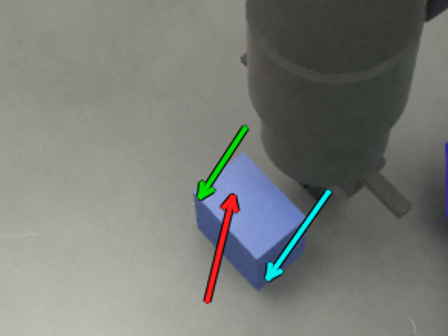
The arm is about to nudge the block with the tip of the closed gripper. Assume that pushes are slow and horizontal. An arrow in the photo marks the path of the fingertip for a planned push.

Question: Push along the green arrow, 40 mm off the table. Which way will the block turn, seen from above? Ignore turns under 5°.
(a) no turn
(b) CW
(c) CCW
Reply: c
